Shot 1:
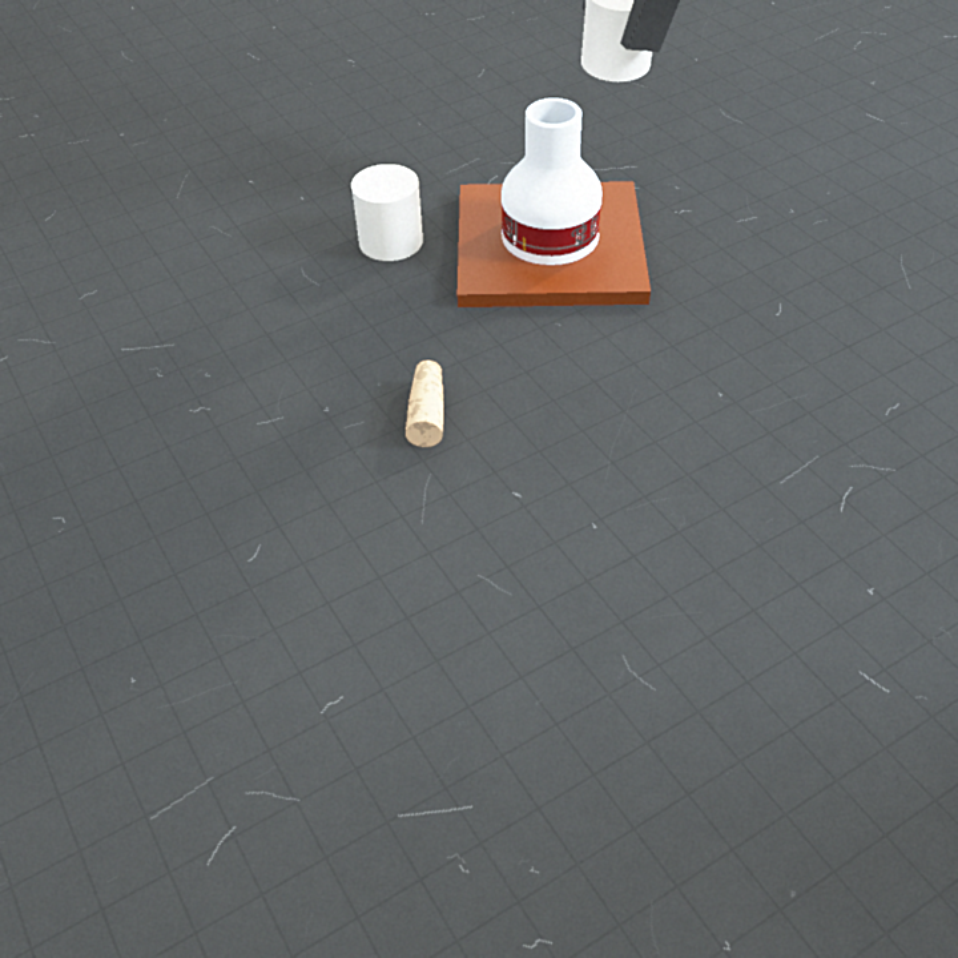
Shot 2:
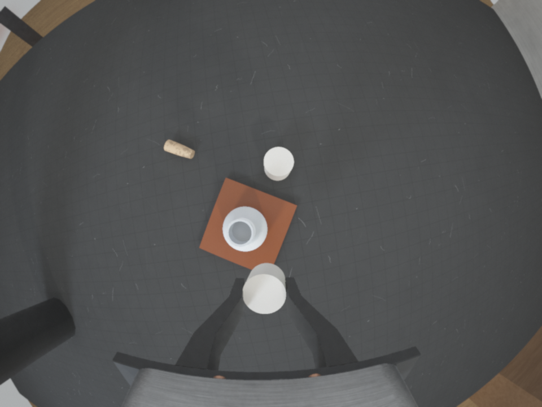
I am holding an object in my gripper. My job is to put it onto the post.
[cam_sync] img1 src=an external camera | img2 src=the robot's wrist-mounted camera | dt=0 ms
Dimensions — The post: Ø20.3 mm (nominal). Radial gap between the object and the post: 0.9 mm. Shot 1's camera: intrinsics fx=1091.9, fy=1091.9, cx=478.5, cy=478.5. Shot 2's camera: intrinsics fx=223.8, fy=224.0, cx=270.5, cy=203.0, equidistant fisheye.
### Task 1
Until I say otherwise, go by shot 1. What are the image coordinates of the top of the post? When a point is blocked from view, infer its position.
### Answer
(553, 112)
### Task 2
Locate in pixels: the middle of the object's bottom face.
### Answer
(615, 63)
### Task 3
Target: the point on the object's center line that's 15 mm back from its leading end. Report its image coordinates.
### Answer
(619, 26)
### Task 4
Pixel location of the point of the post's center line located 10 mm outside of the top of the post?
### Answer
(554, 86)
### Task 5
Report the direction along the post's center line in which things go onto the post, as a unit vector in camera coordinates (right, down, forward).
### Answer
[0.02, 0.66, 0.75]
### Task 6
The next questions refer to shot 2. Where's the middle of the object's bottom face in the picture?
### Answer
(267, 280)
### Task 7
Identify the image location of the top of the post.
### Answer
(239, 232)
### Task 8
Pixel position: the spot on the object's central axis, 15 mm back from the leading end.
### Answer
(265, 287)
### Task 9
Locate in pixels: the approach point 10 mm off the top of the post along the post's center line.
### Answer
(238, 234)
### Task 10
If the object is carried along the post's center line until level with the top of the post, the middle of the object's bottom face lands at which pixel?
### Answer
(267, 279)
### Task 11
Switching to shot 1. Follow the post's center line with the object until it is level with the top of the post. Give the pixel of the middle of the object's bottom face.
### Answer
(614, 69)
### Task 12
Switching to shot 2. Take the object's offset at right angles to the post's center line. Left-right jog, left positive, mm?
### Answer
19 mm
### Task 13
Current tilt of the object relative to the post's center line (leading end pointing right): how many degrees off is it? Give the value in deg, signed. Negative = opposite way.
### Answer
4
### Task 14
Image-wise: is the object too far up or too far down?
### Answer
Too far down
